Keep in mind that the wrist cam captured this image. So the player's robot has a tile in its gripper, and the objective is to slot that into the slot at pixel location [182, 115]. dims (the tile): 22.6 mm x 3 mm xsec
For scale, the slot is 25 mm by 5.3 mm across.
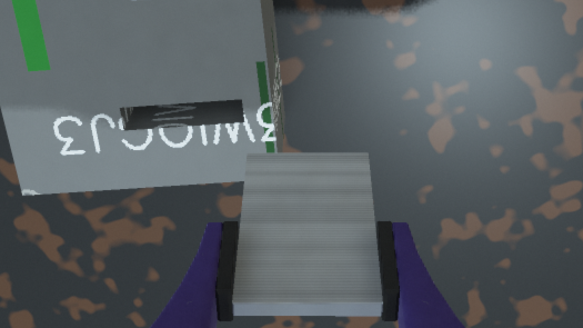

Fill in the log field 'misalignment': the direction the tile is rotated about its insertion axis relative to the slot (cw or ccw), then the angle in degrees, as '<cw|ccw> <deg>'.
cw 5

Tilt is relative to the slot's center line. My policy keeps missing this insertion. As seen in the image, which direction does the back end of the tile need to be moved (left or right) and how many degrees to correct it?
Left, 2 degrees

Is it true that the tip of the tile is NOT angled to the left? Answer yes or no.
no

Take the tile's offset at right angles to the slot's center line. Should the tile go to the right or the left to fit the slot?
It should go to the left.

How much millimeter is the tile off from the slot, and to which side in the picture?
25.5 mm to the right

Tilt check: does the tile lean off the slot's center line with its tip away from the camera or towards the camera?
Towards

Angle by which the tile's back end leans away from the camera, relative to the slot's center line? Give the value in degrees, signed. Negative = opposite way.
+8
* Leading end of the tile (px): [307, 158]
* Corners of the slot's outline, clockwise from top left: [119, 107], [241, 99], [244, 122], [123, 130]
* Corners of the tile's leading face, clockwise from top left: [247, 152], [368, 152], [367, 164], [247, 164]
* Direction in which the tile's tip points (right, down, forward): [0.00, -0.50, 0.87]
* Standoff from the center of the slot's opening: 14.1 mm
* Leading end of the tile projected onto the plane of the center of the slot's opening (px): [308, 121]
